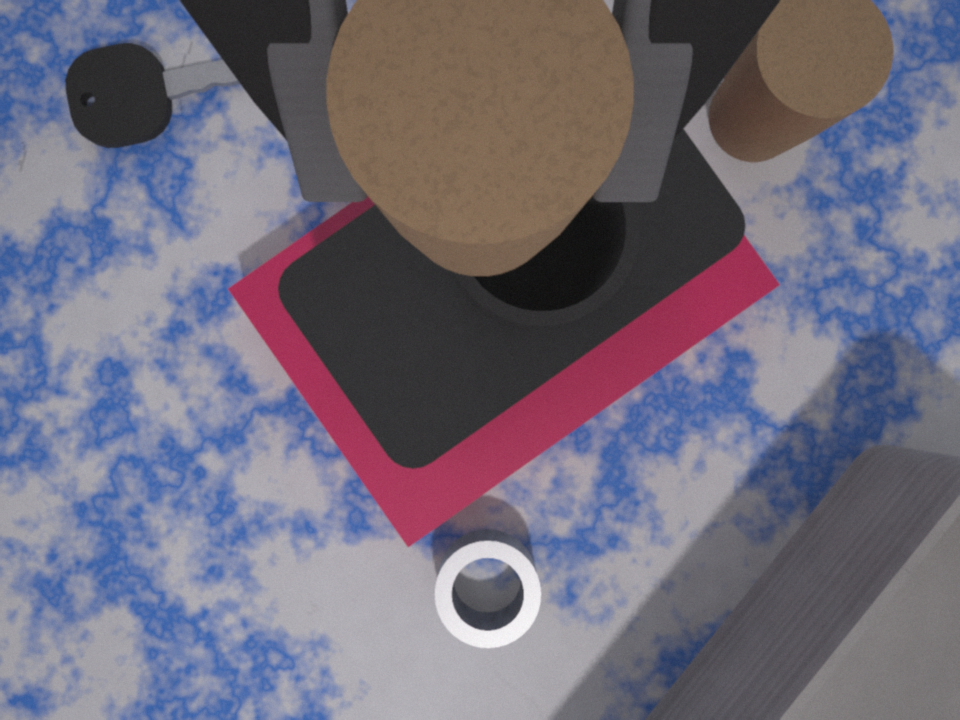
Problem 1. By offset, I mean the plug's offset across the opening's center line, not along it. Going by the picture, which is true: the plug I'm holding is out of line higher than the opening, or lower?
higher
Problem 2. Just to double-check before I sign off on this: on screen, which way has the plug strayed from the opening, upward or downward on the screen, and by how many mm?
Upward, 2.5 mm
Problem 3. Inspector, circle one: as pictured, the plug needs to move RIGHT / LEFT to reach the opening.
Right
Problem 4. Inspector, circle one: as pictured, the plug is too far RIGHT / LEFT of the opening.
Left
